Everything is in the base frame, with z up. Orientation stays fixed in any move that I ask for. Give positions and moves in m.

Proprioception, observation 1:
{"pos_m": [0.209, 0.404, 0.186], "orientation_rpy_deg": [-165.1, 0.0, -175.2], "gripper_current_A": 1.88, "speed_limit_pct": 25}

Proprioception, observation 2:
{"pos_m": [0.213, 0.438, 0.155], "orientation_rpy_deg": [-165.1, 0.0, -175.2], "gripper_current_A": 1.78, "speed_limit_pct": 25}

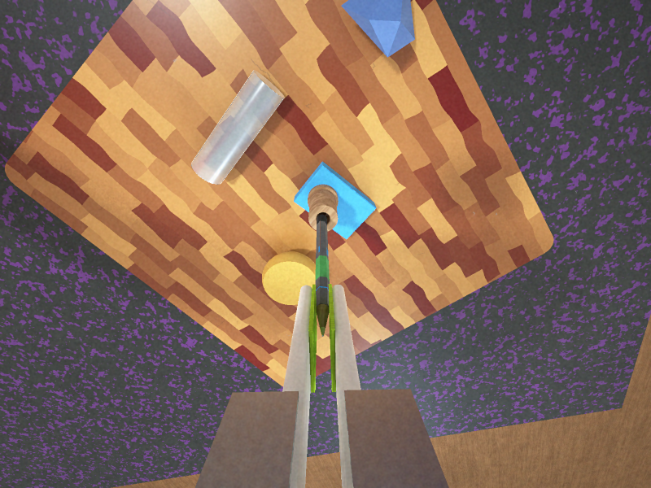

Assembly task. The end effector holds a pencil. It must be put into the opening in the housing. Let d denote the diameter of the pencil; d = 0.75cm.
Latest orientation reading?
[-165.1, 0.0, -175.2]
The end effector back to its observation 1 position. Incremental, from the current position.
[-0.004, -0.034, 0.031]
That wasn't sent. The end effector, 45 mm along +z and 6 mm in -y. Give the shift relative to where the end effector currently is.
[0.000, -0.006, 0.045]
